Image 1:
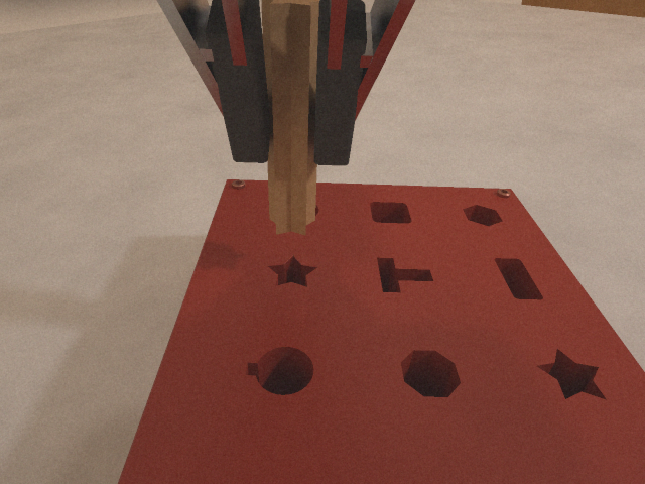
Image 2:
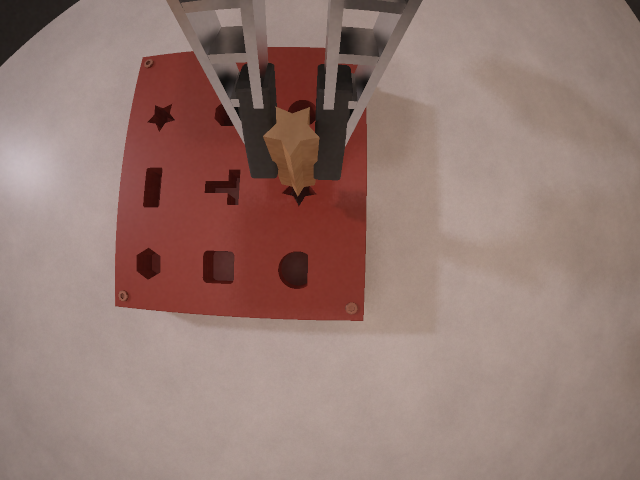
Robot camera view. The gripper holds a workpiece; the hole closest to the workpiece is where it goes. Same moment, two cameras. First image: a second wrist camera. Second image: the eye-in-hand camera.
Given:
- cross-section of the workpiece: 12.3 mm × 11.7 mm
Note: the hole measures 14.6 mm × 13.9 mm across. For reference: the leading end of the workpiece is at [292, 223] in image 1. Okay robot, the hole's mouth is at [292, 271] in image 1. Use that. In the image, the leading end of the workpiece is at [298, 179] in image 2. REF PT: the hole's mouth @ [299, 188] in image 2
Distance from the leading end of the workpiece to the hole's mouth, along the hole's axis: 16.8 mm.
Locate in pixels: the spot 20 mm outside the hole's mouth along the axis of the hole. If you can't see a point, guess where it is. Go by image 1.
[292, 213]
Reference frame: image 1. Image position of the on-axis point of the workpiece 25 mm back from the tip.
[291, 134]
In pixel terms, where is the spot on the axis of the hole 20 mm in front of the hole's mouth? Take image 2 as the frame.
[298, 177]
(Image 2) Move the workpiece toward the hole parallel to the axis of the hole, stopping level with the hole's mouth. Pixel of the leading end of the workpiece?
[299, 188]
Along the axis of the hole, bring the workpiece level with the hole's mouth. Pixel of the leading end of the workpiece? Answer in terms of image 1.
[292, 271]
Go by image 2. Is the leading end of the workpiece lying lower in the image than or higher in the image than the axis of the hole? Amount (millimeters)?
0 mm
